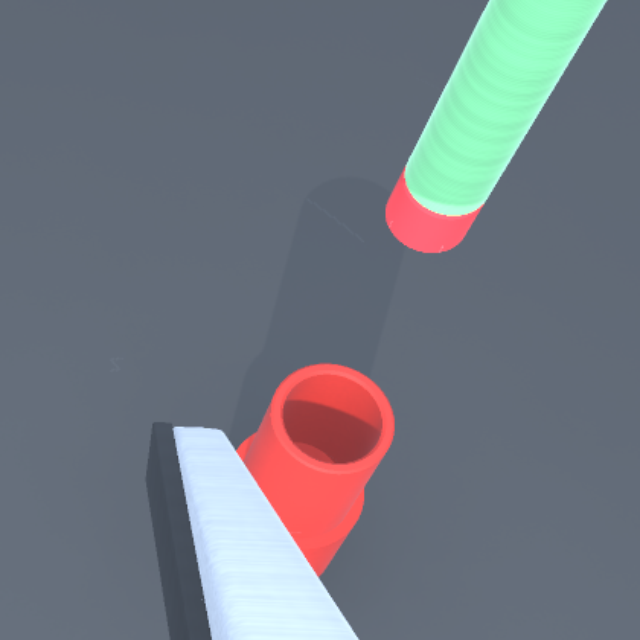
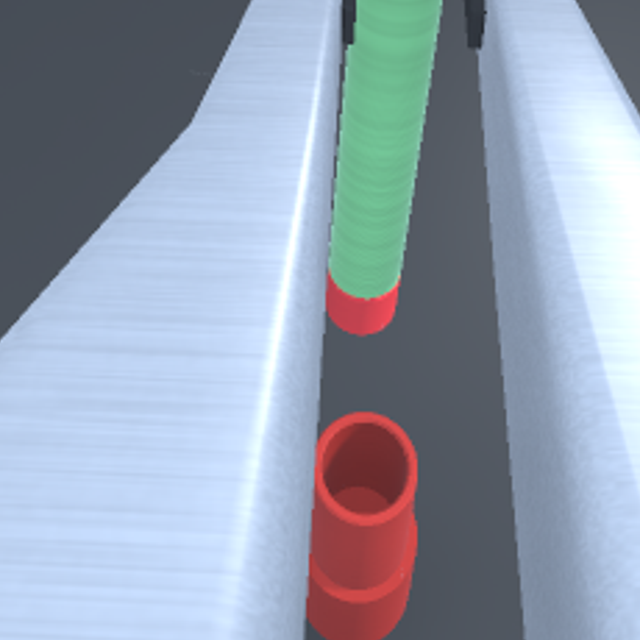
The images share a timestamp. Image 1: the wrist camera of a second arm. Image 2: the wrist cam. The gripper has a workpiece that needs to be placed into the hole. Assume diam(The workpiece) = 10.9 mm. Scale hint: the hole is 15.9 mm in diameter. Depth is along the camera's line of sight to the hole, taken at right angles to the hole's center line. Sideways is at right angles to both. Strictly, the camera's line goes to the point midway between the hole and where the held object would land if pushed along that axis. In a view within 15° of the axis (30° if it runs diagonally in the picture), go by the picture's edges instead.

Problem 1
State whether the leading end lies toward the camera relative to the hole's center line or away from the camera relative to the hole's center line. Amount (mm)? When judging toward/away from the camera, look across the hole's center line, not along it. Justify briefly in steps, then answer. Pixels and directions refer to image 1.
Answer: Image 1: leading end at [424, 221], hole at [333, 416]
Image 2: leading end at [360, 305], hole at [364, 465]
Let g be the gap along the axis, d the offset away from image 1's camera, and s the offset to the right in image 1
s ≈ -1.7 mm
In image 1 it looks 28.4 mm out along the axis: 0.5 g + 0.87 d + 0.01 s = 28.4
In image 2 it looks -3.1 mm across the axis (right is positive): -0.99 d + 0.13 s = -3.1
Solving: g = 51.8 mm, d = 2.9 mm
So: Away, 2.9 mm
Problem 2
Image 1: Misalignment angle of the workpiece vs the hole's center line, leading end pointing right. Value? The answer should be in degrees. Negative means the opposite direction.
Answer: -1
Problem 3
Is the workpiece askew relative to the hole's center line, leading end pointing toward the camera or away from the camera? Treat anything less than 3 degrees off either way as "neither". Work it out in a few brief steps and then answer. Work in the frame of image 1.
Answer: If it were straight, the workpiece would be seen about 37° from end-on
It's seen about 36° from end-on
Its tail end leans 37 - 36 = 1° toward the camera, so its leading end points away from the camera
So: neither
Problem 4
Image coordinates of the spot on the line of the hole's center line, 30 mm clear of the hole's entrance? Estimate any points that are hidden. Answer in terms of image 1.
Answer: [383, 323]
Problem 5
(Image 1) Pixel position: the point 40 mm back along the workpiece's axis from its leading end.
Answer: [529, 30]
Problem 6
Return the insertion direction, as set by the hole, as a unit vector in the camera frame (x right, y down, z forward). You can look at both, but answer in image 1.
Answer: [-0.01, 0.44, 0.90]
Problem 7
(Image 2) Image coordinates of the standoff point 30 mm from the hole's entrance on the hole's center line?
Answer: [373, 376]
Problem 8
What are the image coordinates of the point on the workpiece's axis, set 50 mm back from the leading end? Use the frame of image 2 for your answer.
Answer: [388, 72]
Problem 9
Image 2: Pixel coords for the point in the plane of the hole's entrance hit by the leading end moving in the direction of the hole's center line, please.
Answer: [347, 470]
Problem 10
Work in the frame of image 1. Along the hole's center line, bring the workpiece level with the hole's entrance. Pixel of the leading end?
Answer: [331, 397]
